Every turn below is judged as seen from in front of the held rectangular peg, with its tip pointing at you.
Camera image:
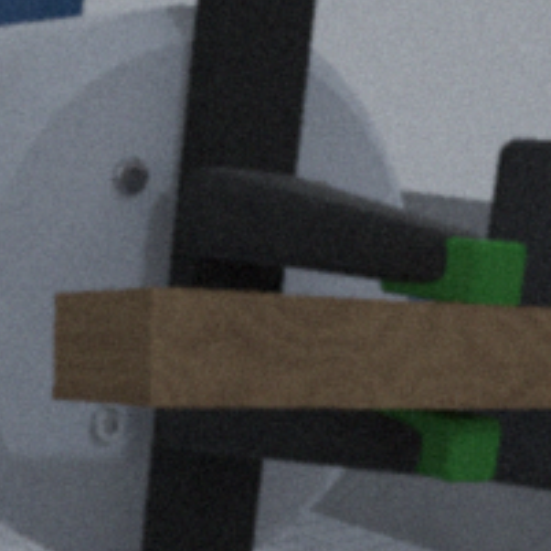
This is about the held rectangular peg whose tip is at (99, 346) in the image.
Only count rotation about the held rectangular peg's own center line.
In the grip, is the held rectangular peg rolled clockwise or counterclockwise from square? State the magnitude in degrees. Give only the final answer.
counterclockwise, 8.0 deg
